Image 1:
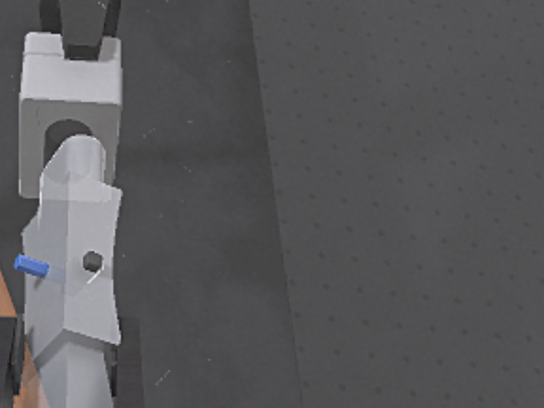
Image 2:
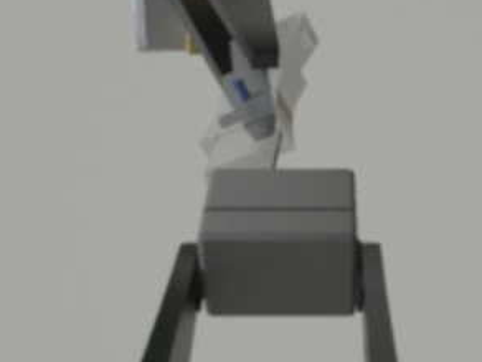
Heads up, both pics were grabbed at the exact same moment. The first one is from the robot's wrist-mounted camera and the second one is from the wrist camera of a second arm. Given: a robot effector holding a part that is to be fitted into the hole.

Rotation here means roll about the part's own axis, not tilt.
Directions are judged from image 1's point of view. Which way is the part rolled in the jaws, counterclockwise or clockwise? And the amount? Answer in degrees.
30° clockwise

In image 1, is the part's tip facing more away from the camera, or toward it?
Away
